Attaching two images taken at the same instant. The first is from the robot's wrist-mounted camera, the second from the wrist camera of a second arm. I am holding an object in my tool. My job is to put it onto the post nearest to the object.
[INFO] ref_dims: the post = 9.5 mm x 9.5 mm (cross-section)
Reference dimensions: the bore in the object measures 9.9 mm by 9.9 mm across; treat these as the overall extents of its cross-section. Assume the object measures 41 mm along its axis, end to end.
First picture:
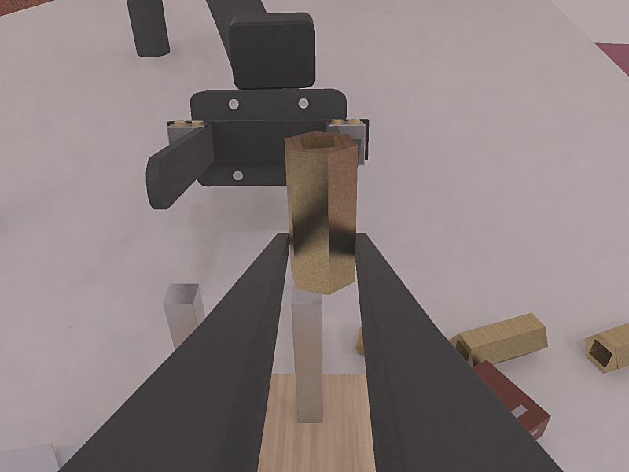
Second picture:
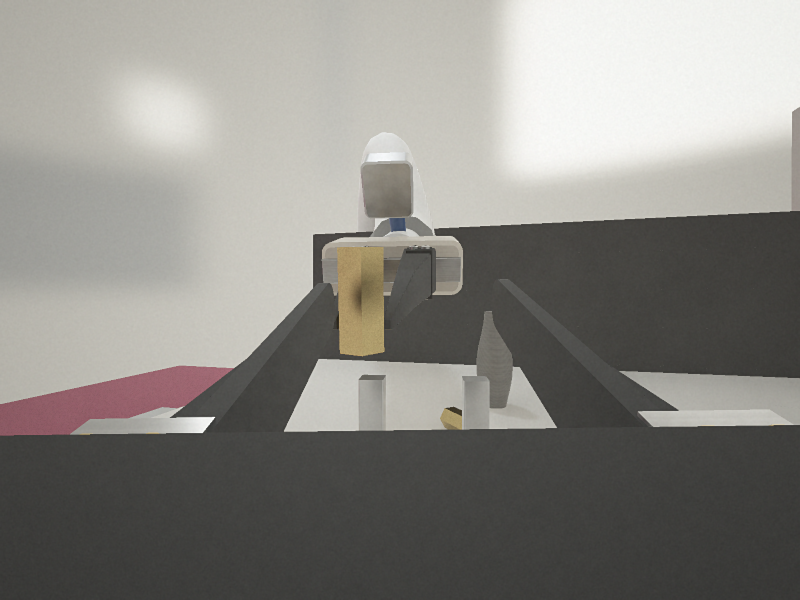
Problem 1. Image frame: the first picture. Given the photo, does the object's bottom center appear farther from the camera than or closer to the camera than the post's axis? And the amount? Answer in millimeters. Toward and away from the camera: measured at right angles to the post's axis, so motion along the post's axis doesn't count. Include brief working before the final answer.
The first picture: bottom at (322, 276), post at (307, 294)
The second picture: bottom at (361, 349), post at (372, 377)
Let g be the gap along the axis, d the offset away from the first picture's camera, and s the offset to the right in the first picture
s ≈ 4.7 mm
In the first picture it looks 4.8 mm out along the axis: 0.74 g + 0.67 d - 0.01 s = 4.8
In the second picture it looks 10.9 mm out along the axis: 0.98 g - 0.2 d + 0.02 s = 10.9
Solving: g = 10.2 mm, d = -4.0 mm
Final answer: closer, 4.0 mm

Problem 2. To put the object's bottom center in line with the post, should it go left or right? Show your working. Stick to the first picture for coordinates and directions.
Bottom at (322, 276), post at (307, 294)
Gap along the axis ≈ 10.2 mm
Pushed straight on, it lands at (322, 302)
Its miss has a component of 15.2 px right
Scale that way ≈ 3.25 px/mm
Offset = 15.2 / 3.25 = 4.7 mm
Final answer: left

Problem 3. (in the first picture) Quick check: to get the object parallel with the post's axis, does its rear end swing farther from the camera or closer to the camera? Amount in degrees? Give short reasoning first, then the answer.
If it were straight, the object would be seen about 50° from end-on
It's seen about 57° from end-on
Its rear end leans 57 - 50 = 7° farther from the camera, so its bottom points closer to the camera
Final answer: closer, 7°

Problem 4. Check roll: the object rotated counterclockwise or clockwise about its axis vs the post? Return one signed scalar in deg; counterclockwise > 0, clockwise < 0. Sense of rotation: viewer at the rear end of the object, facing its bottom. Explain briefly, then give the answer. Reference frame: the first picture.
Across its bottom, its midline runs from (293, 280) to (350, 273)
Matched to the post, that would run from (293, 276) to (351, 276)
So it's rolled about 11° counterclockwise
Final answer: 11
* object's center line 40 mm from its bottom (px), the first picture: (320, 143)
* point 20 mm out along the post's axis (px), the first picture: (305, 241)
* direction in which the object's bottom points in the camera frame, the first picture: [0.02, 0.88, 0.47]
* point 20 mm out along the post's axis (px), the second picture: (372, 325)
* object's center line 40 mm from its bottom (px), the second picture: (360, 248)
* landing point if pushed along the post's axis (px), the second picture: (362, 375)

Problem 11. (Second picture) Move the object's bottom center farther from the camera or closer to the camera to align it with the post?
closer

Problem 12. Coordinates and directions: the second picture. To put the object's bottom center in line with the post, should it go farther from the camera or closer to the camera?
closer
